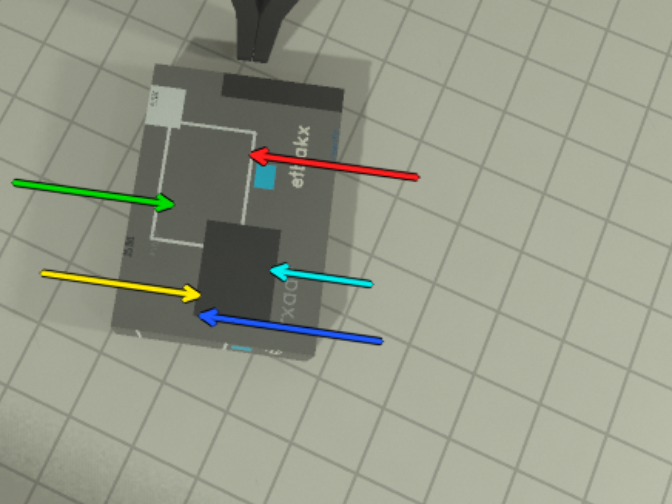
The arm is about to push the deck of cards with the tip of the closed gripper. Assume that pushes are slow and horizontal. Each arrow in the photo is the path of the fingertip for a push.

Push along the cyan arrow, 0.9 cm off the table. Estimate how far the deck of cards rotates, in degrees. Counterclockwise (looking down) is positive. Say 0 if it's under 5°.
-10
